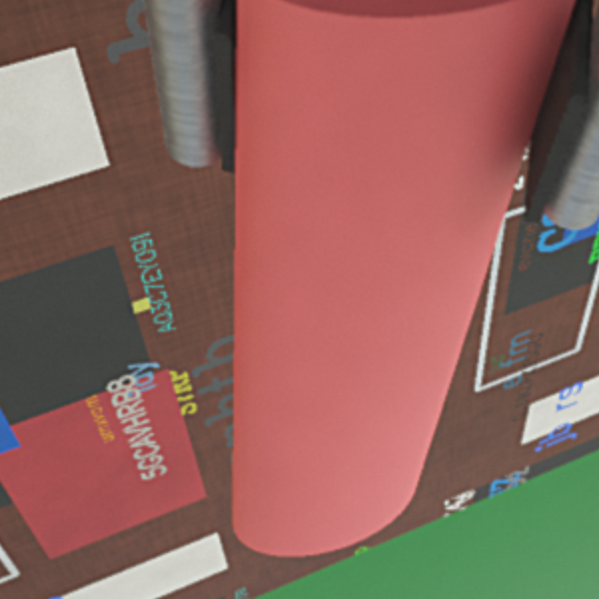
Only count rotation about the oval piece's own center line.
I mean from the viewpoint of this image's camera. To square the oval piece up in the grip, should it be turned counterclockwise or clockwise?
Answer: clockwise
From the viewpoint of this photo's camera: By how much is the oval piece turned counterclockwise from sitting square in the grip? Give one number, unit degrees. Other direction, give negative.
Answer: 32
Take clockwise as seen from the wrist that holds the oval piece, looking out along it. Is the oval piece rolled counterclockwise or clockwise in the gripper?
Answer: counterclockwise
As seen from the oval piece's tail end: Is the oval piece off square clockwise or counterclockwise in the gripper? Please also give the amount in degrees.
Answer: counterclockwise, 32 deg
